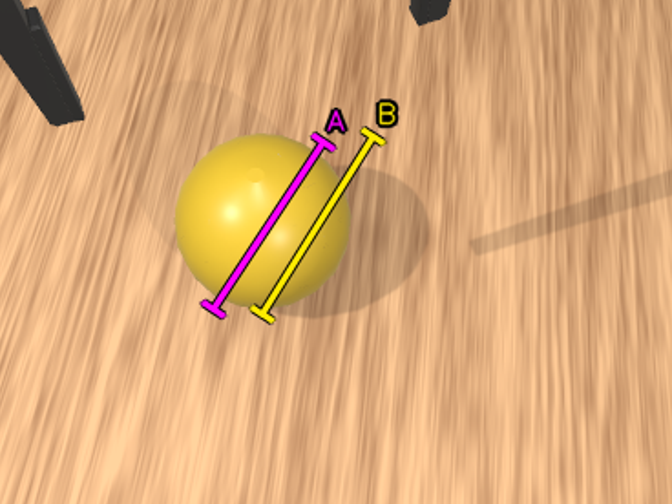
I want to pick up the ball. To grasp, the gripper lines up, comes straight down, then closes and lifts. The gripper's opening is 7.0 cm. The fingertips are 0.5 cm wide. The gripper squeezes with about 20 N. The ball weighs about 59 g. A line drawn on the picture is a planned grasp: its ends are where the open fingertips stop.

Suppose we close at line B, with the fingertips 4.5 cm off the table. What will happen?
It slips out as the fingers close.
